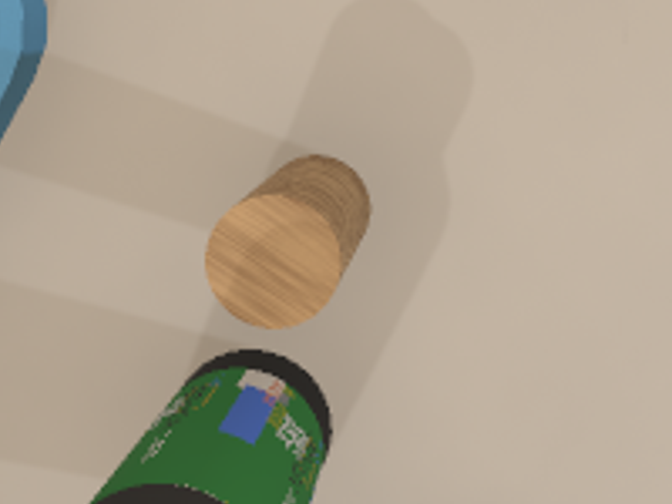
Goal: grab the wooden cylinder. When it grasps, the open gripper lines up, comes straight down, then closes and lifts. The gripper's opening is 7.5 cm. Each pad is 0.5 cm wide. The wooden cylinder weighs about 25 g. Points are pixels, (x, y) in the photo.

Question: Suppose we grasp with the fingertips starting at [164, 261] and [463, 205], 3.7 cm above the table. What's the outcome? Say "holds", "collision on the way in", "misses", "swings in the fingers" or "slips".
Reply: holds
